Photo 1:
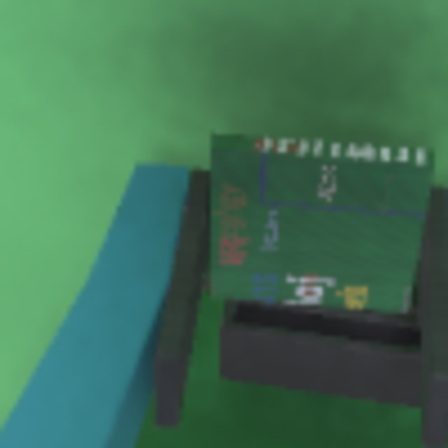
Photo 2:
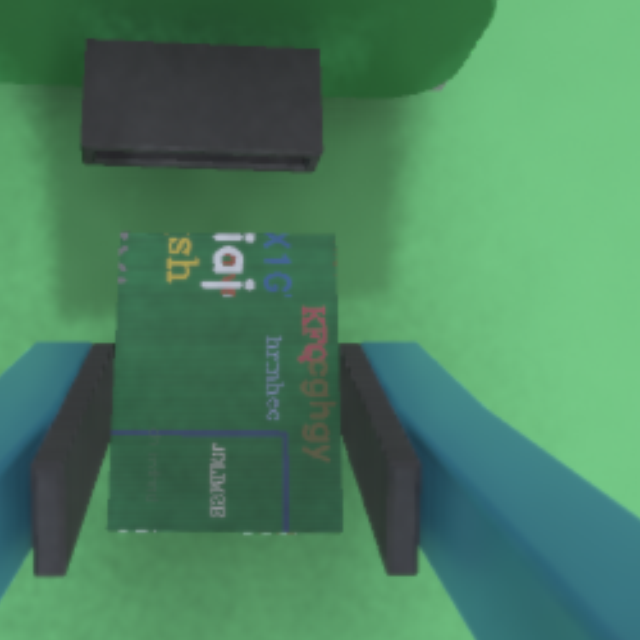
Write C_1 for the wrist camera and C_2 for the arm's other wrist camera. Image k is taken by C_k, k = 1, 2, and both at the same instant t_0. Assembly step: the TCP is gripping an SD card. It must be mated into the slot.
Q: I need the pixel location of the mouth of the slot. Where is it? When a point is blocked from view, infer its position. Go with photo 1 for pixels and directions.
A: (332, 324)
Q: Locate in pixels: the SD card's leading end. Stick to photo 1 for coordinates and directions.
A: (309, 298)
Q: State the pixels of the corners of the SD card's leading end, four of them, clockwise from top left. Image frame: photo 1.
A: (211, 283), (408, 298), (407, 313), (210, 298)
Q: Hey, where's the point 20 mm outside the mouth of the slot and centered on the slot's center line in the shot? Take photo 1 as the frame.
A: (340, 242)
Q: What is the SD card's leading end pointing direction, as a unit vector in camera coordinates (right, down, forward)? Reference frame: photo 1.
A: [-0.06, 0.52, 0.85]
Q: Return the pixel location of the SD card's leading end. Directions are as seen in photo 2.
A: (228, 235)
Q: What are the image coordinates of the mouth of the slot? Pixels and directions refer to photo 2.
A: (201, 160)
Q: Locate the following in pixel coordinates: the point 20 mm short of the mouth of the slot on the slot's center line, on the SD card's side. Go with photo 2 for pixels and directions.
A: (199, 326)
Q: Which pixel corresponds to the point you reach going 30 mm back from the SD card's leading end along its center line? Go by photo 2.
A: (225, 512)
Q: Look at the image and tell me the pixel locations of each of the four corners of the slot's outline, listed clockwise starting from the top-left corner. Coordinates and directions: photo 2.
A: (95, 152), (306, 159), (303, 168), (96, 161)
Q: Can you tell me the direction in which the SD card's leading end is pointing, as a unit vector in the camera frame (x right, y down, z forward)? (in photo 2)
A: [0.00, -0.94, 0.33]
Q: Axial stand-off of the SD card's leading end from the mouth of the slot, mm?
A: 10.1 mm
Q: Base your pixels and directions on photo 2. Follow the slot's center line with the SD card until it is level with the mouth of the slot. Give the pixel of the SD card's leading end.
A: (228, 153)
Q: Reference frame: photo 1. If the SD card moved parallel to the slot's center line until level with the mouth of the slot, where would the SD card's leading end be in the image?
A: (306, 337)
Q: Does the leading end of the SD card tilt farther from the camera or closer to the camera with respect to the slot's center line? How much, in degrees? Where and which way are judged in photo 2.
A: 0°
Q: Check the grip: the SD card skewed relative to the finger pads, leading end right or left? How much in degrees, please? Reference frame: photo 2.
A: 0°
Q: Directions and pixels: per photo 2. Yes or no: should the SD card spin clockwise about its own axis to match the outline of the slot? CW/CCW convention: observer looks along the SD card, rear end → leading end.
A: Yes
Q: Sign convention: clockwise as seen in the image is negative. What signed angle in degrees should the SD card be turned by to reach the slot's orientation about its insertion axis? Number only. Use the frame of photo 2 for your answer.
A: -5
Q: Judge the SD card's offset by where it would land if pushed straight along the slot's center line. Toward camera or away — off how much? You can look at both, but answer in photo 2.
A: 2.2 mm toward the camera.
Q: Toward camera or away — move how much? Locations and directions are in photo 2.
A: 2.2 mm away from the camera.
